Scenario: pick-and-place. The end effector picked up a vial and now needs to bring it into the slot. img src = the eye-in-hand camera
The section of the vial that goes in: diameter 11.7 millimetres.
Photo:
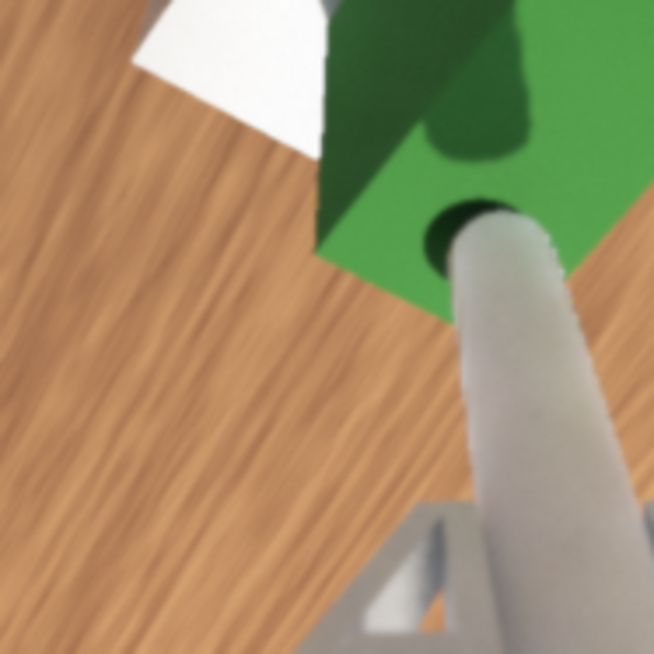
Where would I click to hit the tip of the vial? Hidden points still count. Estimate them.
(502, 262)
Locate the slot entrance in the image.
(478, 243)
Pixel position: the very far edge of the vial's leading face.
(508, 310)
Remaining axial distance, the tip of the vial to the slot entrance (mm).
9 mm
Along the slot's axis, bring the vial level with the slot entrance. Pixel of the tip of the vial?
(495, 206)
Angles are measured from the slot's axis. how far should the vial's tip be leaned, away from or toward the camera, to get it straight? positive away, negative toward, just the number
-20°
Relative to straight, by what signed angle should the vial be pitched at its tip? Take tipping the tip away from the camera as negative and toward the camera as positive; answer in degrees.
+20°
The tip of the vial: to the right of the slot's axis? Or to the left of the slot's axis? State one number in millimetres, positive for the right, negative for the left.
2
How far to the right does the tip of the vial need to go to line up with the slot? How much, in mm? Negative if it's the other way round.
-2
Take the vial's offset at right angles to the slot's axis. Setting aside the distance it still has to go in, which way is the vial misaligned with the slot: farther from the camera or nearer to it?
Nearer
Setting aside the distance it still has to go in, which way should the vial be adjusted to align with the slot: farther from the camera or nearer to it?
Farther
